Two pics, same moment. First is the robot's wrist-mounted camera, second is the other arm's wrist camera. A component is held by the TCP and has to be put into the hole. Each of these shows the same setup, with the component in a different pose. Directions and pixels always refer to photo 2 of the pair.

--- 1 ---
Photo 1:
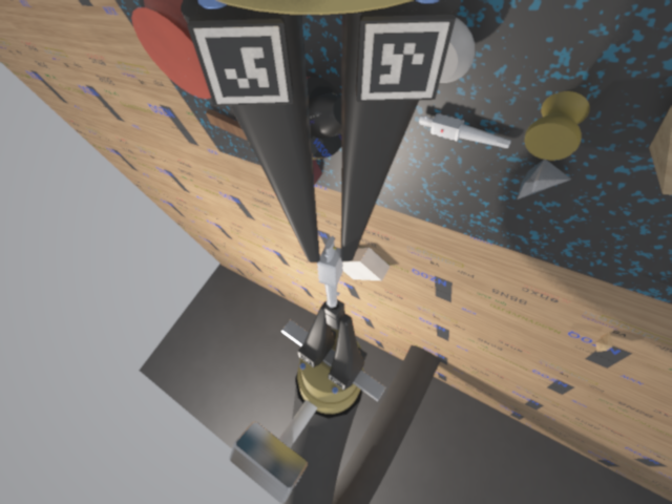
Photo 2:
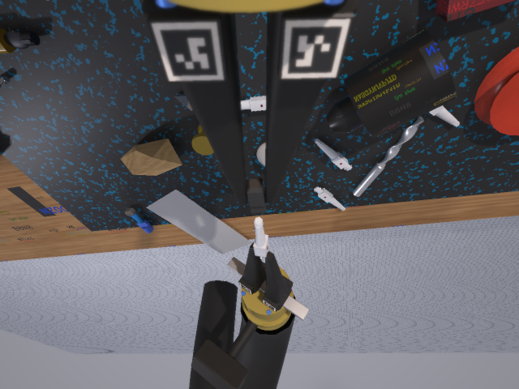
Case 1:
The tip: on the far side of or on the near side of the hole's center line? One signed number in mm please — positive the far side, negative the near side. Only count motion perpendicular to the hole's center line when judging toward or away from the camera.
-3.3
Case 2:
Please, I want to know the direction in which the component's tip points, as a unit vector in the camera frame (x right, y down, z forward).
[-0.05, -0.54, -0.84]

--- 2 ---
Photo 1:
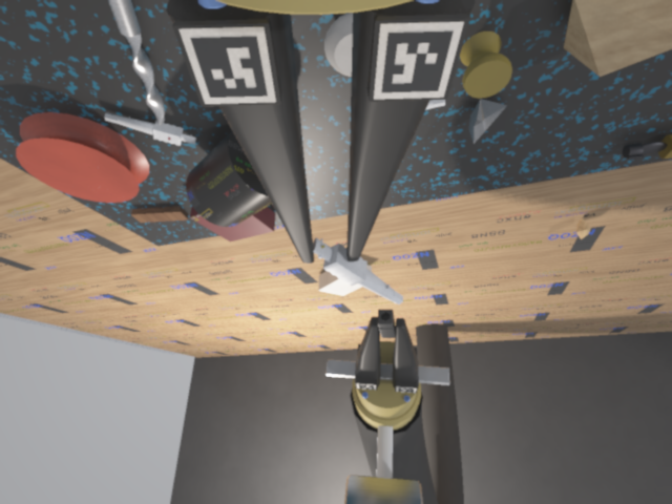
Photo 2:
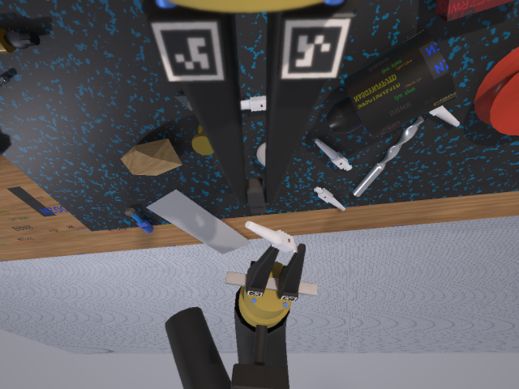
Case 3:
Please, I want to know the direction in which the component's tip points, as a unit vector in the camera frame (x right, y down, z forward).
[-0.62, -0.39, -0.68]
